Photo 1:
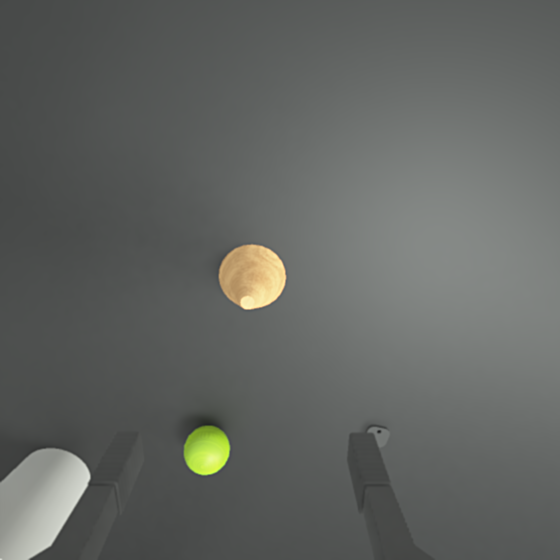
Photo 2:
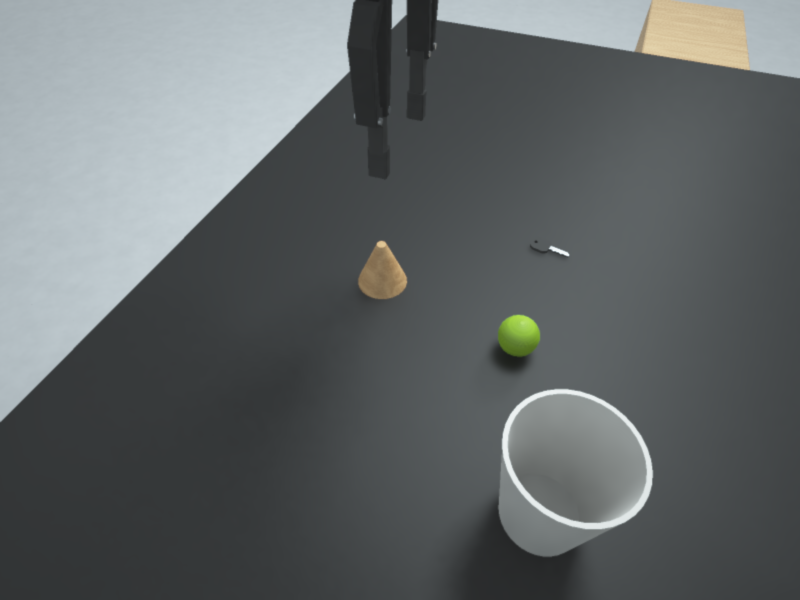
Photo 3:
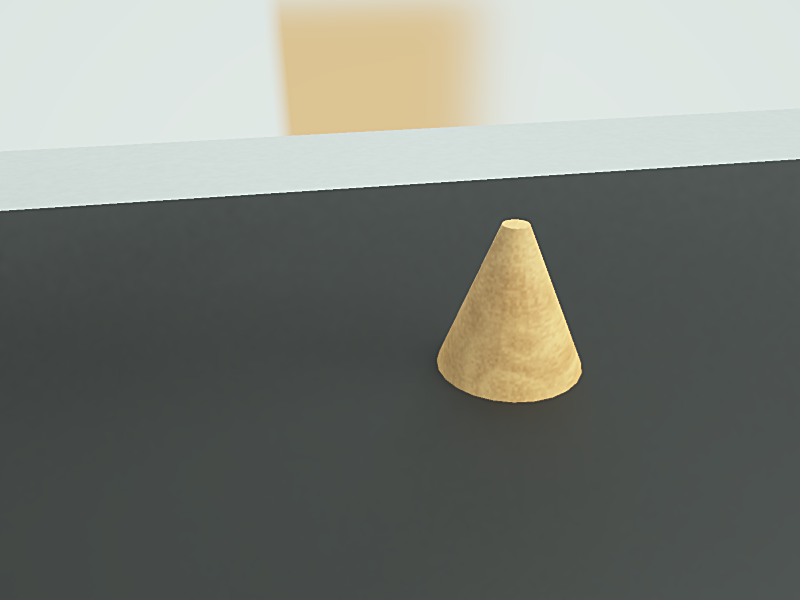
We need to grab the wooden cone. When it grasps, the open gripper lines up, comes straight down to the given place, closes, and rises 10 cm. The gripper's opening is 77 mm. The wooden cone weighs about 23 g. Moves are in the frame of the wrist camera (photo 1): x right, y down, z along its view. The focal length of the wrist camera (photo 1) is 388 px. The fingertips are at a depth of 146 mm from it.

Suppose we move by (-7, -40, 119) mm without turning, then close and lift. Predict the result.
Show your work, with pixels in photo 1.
Open fingertips: (194, 312) and (307, 313)
Their height above the table: 32 mm
Way in: clear.
The fingers overlap it by 5 mm from their tips.
They only catch its edge, so the first finger pushes it aside.
Answer: A finger catches its edge, and pushes it aside.
